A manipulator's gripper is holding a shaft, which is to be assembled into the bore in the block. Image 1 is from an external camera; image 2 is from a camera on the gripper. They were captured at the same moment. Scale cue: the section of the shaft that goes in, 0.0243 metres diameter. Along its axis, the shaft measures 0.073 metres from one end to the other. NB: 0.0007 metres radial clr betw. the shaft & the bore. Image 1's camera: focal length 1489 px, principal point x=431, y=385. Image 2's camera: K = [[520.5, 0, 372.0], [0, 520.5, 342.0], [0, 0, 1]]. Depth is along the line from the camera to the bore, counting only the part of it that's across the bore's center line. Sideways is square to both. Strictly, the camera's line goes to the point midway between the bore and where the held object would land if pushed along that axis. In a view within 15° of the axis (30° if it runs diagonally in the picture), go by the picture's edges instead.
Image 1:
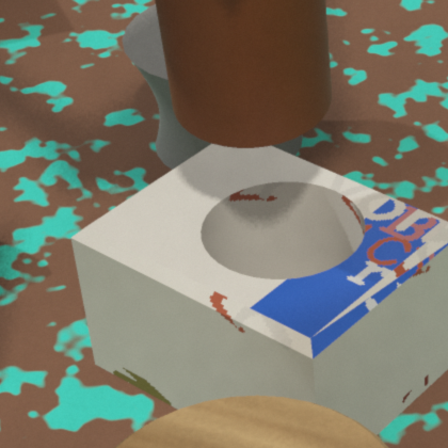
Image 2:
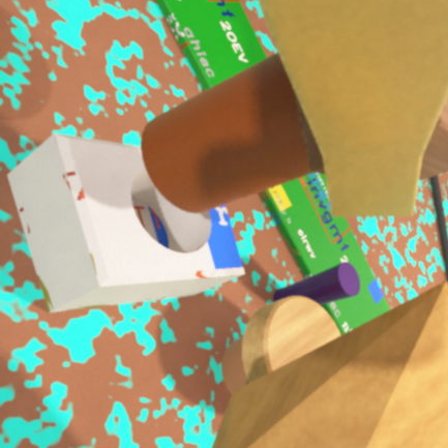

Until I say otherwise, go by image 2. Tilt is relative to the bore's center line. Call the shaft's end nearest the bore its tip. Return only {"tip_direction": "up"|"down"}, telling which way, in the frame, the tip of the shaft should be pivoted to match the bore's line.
{"tip_direction": "down"}
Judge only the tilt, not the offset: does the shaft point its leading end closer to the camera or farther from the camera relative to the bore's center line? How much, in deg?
0°
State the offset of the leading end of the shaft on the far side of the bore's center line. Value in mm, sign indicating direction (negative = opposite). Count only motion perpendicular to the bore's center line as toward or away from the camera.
-5.6
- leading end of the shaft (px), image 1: x=252, y=97
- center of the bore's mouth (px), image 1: x=283, y=228
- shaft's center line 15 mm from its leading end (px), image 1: x=242, y=13
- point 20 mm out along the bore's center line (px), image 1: x=275, y=118
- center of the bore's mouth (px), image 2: x=174, y=209
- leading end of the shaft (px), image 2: x=183, y=165
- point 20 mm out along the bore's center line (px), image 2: x=219, y=183
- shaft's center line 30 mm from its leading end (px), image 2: x=275, y=124
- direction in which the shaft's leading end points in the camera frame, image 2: [-0.86, 0.13, 0.50]
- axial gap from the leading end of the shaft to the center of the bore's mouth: 18.2 mm
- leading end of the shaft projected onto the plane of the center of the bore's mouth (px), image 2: x=142, y=191
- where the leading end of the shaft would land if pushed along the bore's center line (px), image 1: x=260, y=195
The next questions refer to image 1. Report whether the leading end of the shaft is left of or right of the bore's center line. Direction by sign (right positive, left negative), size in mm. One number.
-3.2
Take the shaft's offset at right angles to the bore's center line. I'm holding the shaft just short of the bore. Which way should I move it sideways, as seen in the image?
Right.
